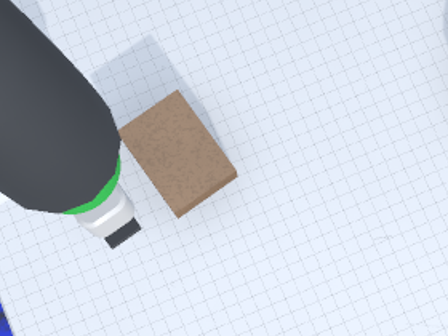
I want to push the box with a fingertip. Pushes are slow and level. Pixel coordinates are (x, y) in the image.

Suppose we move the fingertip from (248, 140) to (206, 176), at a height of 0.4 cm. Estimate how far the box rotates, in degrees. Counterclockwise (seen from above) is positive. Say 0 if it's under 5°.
-23
